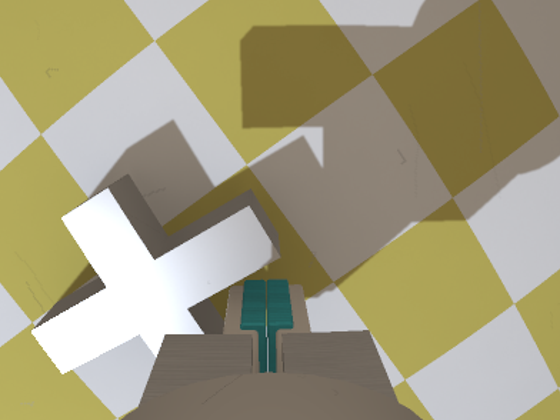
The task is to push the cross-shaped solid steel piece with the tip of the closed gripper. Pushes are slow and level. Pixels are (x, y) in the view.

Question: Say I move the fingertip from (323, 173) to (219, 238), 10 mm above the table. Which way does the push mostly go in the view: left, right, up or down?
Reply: left

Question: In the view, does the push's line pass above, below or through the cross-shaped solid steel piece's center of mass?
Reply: Through it

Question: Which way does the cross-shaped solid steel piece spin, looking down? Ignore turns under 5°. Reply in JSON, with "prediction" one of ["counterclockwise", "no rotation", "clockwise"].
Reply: {"prediction": "no rotation"}
